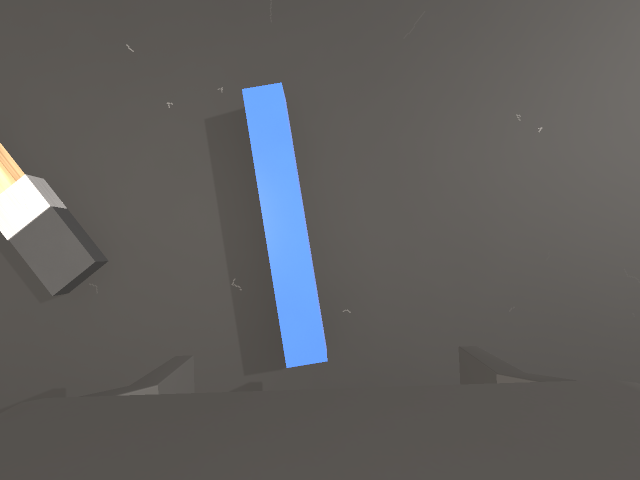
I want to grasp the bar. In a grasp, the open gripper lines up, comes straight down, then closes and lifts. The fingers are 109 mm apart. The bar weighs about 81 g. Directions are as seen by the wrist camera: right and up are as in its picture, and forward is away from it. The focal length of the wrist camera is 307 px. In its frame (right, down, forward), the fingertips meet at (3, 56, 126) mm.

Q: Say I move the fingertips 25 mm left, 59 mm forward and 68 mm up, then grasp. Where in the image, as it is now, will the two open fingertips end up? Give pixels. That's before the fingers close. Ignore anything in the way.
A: (193, 223) and (374, 217)

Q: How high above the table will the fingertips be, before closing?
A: 19 mm

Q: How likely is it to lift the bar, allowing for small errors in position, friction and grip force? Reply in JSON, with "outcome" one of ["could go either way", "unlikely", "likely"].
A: {"outcome": "could go either way"}

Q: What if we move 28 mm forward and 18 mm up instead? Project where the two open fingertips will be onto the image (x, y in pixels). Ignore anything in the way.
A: (217, 319) and (434, 312)

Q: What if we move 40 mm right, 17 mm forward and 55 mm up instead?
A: (295, 245) and (530, 237)

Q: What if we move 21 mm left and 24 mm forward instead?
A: (171, 358) and (395, 350)

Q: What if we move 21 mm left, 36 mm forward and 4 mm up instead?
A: (182, 341) and (389, 334)
